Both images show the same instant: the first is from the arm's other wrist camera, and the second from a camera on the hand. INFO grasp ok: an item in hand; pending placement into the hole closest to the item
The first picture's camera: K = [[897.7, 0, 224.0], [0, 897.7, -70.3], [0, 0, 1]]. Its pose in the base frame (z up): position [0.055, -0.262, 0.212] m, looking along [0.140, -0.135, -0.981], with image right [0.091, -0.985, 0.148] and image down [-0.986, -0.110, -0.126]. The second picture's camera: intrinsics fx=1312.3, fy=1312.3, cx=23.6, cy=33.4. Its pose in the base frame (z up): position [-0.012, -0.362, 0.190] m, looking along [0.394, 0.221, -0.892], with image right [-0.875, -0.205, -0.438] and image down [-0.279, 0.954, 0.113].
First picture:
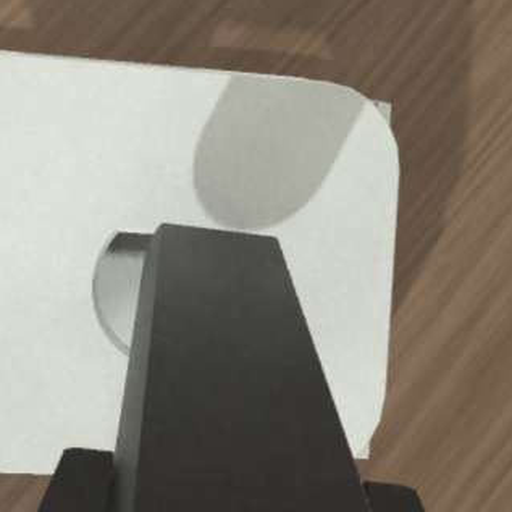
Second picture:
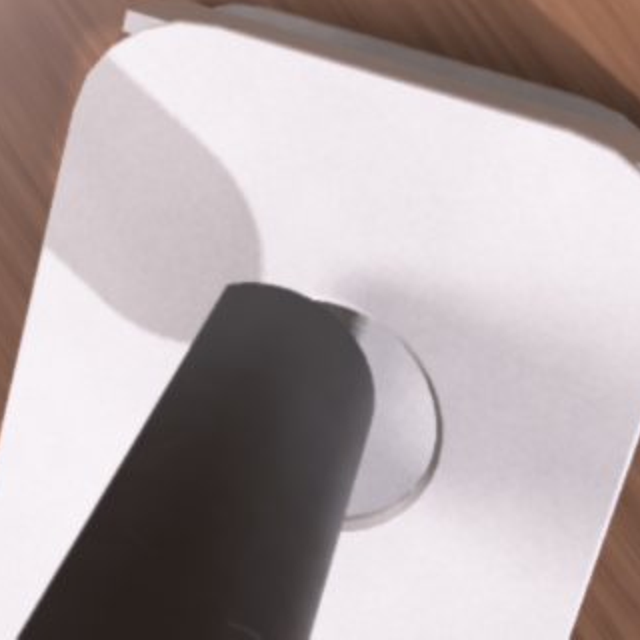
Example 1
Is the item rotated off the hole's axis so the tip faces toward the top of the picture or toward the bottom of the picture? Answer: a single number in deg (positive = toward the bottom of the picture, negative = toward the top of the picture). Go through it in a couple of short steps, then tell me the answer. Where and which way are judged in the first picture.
Tip at [214, 270]
50 mm back along its center line: [225, 391]
If it were straight, that would be at [264, 360]
The difference has a component of 30.1 px toward the bottom of the picture
At about 7.8 px/mm, that's 30.1 / 7.8 = 3.9 mm
Its rear end leans asin(3.9 / 50) = 4° that way, so its tip points toward the top of the picture
Final answer: -4
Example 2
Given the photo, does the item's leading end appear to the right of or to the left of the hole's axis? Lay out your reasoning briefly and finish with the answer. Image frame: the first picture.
Tip at [214, 270], hole at [172, 284]
Gap along the axis ≈ 10.9 mm
Pushed straight in, it lands at [206, 257]
Its miss has a component of 33.5 px to the right
Scale that way ≈ 4.94 px/mm
Offset = 33.5 / 4.94 = 6.8 mm
Final answer: right
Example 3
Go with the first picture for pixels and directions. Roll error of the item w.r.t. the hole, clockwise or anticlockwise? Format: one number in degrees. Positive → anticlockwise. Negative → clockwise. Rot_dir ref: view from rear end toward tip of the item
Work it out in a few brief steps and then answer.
Across its tip, its midline runs from [143, 261] to [283, 278]
Matched to the hole, that would run from [143, 264] to [283, 276]
So it's rolled about 2° clockwise
Final answer: -2
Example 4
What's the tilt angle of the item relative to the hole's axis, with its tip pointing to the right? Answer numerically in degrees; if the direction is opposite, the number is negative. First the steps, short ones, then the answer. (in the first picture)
Tip at [214, 270]
50 mm back along its center line: [225, 391]
If it were straight, that would be at [264, 360]
The difference has a component of 38.9 px to the left
At about 7.3 px/mm, that's 38.9 / 7.3 = 5.3 mm
Its rear end leans asin(5.3 / 50) = 6° that way, so its tip points to the right
Final answer: 6
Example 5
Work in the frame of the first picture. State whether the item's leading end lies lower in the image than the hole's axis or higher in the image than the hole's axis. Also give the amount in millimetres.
higher, 5.0 mm
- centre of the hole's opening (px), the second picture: [315, 413]
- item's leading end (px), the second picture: [264, 383]
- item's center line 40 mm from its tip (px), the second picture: [175, 576]
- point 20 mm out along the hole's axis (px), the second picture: [275, 476]
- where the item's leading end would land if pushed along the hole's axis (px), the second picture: [286, 354]
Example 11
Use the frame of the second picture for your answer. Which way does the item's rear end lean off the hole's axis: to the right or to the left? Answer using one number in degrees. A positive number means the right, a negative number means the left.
4
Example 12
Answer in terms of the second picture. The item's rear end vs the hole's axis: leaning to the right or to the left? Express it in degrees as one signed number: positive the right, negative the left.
4
